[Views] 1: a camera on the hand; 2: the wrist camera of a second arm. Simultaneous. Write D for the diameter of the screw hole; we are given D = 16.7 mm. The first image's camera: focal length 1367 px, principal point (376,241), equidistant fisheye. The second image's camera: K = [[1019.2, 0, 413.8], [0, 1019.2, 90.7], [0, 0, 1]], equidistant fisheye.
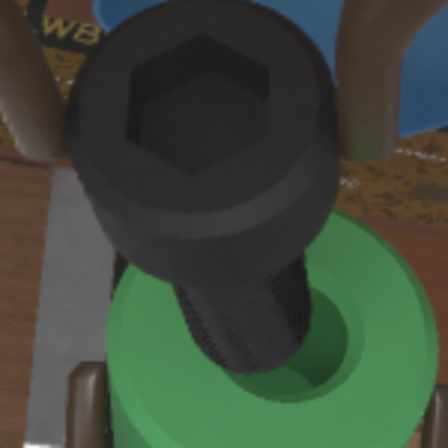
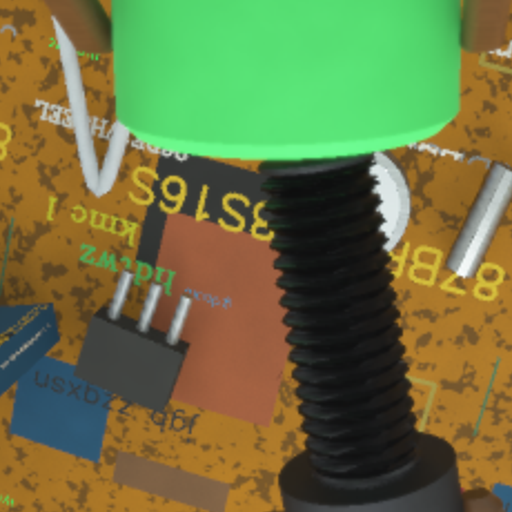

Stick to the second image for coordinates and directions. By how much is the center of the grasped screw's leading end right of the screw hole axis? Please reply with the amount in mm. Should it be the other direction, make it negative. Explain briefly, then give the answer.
Leading end at (315,155), screw hole at (277,121)
Gap along the axis ≈ 4.3 mm
Pushed straight in, it lands at (314,122)
Its miss has a component of 37.4 px right
Scale that way ≈ 7.75 px/mm
Offset = 37.4 / 7.75 = 4.8 mm
Answer: 4.8

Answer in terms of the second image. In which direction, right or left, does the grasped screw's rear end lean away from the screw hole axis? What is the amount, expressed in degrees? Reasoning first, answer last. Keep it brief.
Leading end at (315,155)
50 mm back along its center line: (373,505)
If it were straight, that would be at (326,487)
The difference has a component of 44.9 px right
At about 7.03 px/mm, that's 44.9 / 7.03 = 6.4 mm
Its rear end leans asin(6.4 / 50) = 7° that way, so its leading end points left
Answer: right, 7 degrees

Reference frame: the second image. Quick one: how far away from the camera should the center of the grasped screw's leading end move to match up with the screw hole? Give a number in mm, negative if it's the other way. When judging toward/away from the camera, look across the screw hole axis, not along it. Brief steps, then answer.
The second image: leading end at (315,155), screw hole at (277,121)
The first image: leading end at (250,317), screw hole at (286,329)
Let g be the gap along the axis, d the offset away from the second image's camera, and s the offset to the right in the second image
s ≈ 4.8 mm
In the second image it looks 4.5 mm out along the axis: 0.98 g - 0.2 d = 4.5
In the first image it looks 0.6 mm out along the axis: 0.43 g + 0.9 d - 0.03 s = 0.6
Solving: g = 4.3 mm, d = -1.2 mm
Answer: 1.2

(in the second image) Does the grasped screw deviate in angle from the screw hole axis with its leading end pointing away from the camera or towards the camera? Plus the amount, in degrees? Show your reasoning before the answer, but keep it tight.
Leading end at (315,155)
50 mm back along its center line: (373,505)
If it were straight, that would be at (326,487)
The difference has a component of 24.4 px towards the camera
At about 3.73 px/mm, that's 24.4 / 3.73 = 6.5 mm
Its rear end leans asin(6.5 / 50) = 7° that way, so its leading end points away from the camera
Answer: away, 7 degrees

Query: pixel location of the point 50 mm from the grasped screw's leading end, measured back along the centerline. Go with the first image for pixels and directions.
(207,141)

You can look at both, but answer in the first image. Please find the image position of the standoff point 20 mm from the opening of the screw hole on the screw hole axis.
(301,258)

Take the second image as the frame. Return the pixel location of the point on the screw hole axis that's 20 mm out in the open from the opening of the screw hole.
(281,267)

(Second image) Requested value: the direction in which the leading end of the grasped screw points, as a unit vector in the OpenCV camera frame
[-0.14, -0.99, -0.06]

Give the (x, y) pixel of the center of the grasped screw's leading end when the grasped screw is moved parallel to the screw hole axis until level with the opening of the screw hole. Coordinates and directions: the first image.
(248,331)
